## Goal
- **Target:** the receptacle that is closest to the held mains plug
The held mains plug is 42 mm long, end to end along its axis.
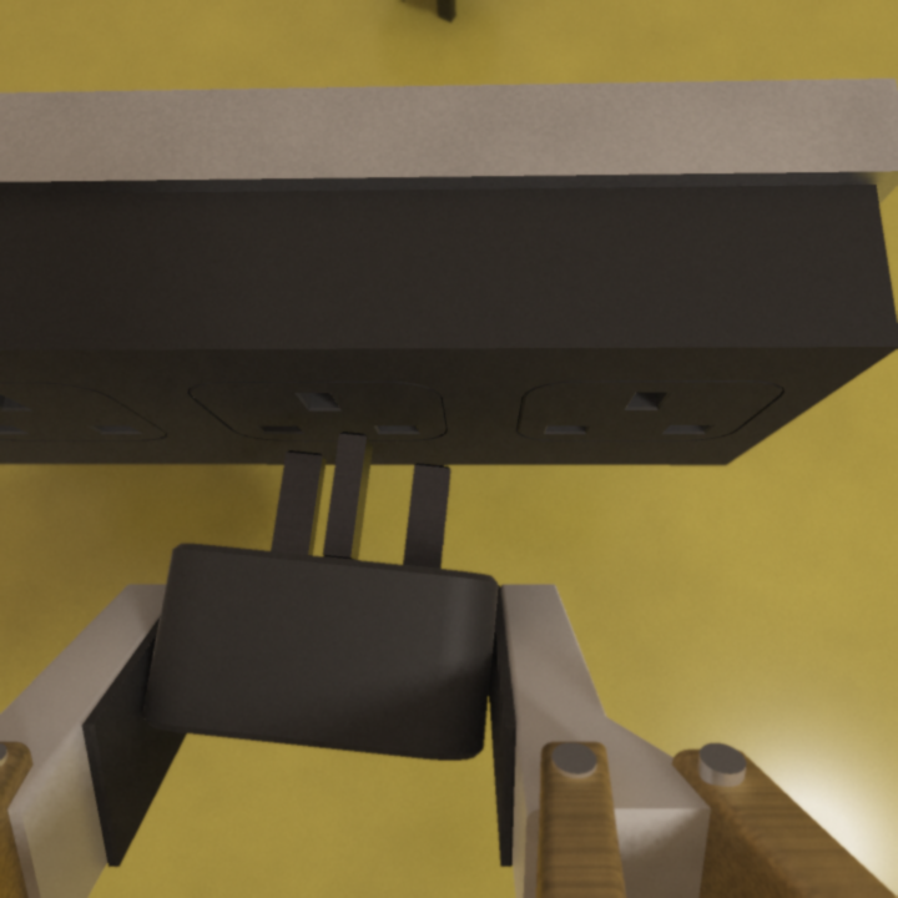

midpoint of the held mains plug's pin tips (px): (363, 448)
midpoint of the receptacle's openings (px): (328, 415)
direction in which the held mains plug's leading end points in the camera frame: [0.10, -0.97, 0.22]
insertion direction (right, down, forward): [0.01, -0.97, 0.25]
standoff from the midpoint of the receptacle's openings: 7.8 mm
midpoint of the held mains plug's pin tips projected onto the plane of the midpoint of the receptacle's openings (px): (365, 401)

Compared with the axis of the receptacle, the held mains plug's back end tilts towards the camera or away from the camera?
away

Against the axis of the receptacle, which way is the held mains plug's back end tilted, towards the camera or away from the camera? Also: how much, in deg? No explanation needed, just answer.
3° away

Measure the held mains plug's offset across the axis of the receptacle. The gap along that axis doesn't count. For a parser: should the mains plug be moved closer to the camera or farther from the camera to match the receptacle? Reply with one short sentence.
It should be moved farther from the camera.

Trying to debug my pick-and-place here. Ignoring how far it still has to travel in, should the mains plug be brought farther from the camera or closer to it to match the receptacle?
Farther

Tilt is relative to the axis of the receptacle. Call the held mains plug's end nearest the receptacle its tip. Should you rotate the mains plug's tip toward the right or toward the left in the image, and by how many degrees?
Toward the left, 5°

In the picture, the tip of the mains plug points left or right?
right

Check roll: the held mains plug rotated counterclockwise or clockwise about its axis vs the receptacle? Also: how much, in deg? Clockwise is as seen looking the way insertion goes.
2° clockwise

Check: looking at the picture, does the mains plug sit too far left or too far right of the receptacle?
Too far right

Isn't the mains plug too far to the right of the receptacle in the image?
Yes
